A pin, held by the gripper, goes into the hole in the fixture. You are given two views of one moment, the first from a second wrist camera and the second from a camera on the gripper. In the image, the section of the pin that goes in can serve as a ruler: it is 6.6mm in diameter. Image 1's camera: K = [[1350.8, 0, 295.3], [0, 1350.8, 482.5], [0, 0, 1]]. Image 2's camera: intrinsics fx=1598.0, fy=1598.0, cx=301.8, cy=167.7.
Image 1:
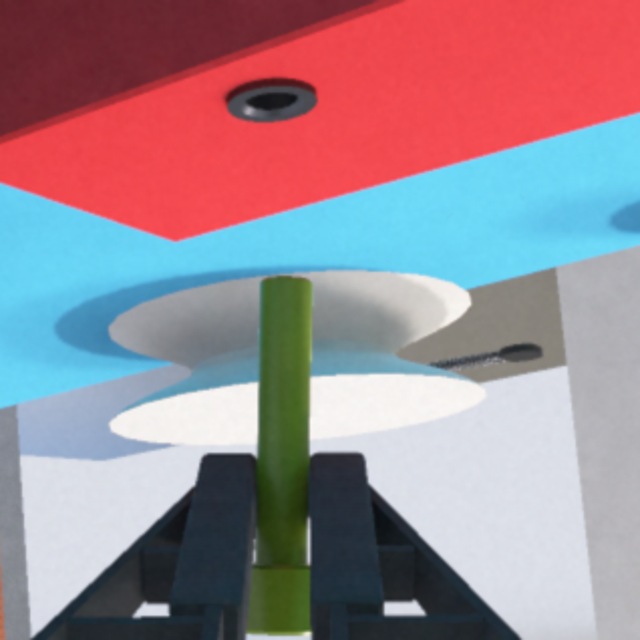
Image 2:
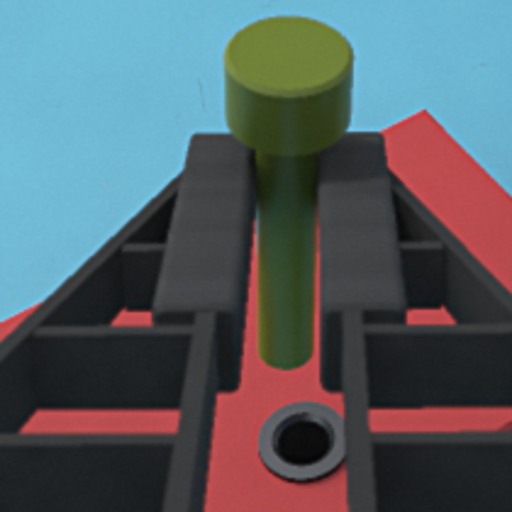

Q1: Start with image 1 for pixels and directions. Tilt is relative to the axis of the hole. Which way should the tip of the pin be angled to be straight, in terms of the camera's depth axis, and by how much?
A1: Away from the camera, 5°
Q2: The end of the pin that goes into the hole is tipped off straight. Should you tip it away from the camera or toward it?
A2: away
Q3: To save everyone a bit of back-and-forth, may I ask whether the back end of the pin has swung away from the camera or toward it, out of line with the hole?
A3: Away
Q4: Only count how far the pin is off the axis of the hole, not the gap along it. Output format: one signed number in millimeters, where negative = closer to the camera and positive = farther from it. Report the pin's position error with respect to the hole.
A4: -4
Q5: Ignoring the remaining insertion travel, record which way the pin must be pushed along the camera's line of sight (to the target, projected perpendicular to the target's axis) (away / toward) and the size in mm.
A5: Away, 4 mm
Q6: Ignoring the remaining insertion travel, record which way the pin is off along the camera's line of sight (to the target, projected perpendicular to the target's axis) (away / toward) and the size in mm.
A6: Toward, 4 mm
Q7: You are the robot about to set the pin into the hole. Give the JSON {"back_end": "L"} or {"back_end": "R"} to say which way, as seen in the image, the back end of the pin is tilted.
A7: {"back_end": "L"}
